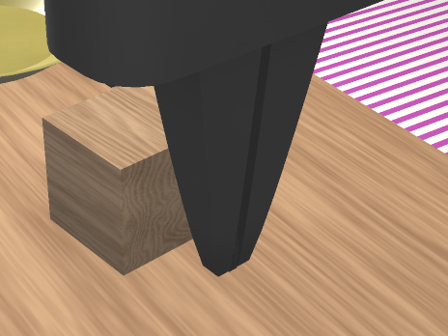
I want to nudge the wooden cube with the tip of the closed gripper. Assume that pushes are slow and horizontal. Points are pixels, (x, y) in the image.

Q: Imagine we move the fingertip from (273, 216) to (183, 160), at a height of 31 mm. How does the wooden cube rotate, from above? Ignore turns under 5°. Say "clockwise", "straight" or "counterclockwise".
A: counterclockwise
